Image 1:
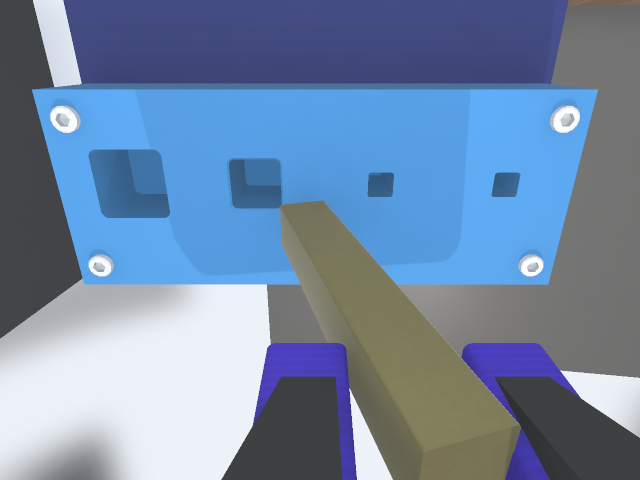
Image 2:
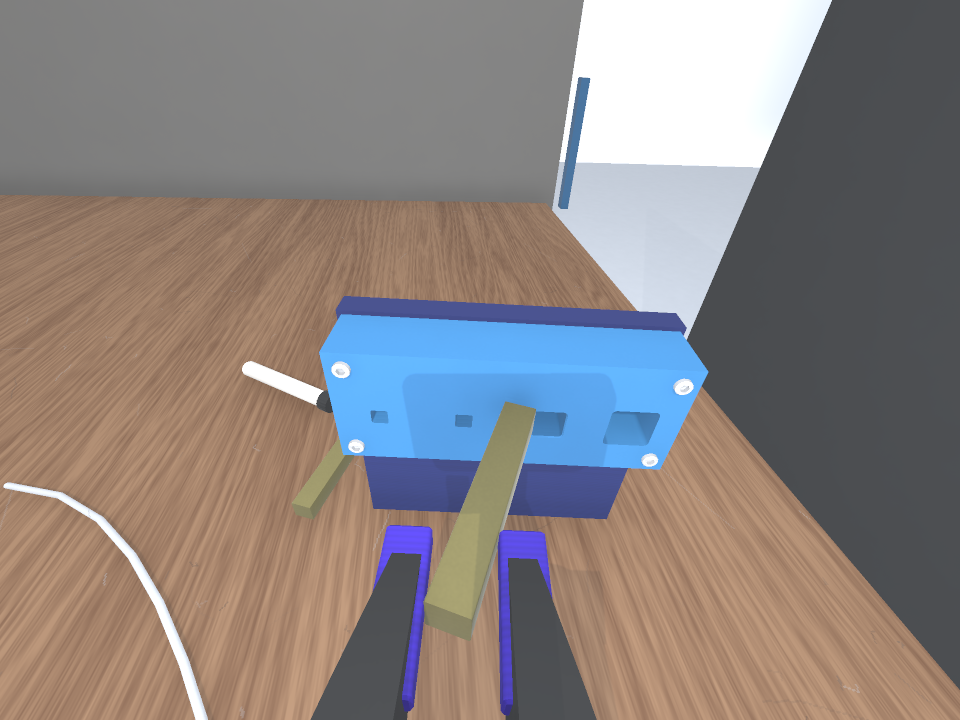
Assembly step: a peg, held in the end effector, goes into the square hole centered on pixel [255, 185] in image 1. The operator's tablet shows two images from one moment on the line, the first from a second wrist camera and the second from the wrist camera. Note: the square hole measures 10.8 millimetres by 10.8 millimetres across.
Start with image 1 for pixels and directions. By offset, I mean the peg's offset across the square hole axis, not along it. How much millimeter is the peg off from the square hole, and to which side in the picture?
11.9 mm to the right
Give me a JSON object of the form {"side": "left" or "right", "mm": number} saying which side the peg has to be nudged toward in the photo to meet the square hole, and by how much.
{"side": "left", "mm": 11.9}
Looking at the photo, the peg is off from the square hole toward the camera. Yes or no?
No
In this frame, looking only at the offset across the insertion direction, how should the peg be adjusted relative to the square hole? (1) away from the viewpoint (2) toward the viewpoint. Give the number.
2
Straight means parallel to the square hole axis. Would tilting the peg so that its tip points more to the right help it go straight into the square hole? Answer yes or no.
yes
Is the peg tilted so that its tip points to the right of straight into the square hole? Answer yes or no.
no
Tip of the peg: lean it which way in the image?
Right
